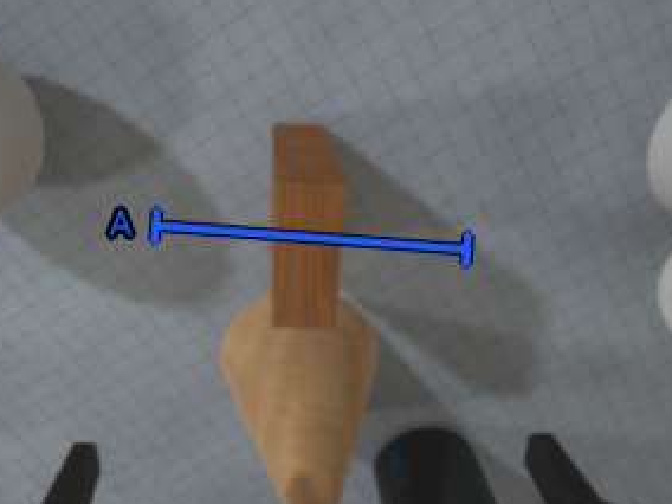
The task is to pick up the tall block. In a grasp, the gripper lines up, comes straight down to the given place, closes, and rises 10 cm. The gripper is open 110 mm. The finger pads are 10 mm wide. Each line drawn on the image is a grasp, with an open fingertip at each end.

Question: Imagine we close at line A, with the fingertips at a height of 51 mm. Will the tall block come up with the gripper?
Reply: Yes.
